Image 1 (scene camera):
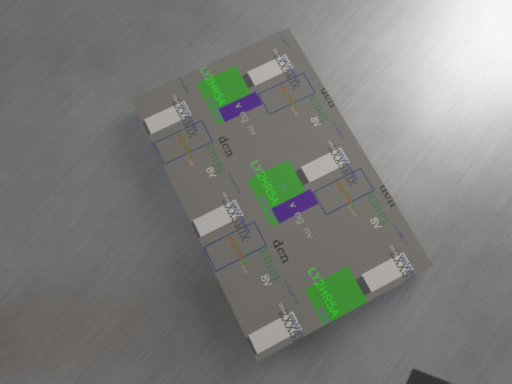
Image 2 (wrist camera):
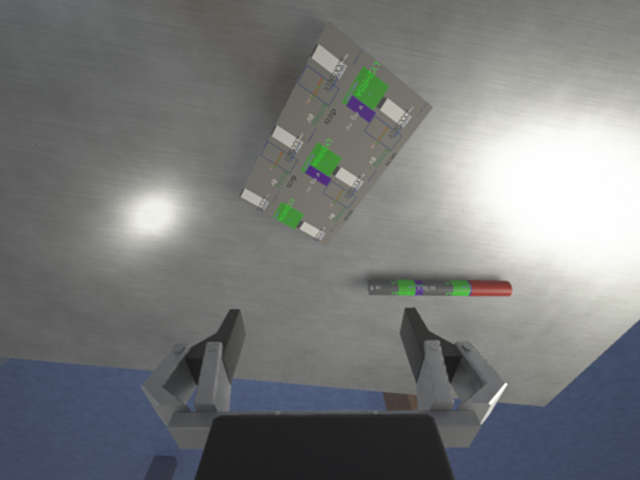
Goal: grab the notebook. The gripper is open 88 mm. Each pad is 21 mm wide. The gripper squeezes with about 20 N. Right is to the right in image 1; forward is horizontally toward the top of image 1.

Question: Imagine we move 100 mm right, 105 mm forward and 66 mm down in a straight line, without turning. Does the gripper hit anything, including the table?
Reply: No
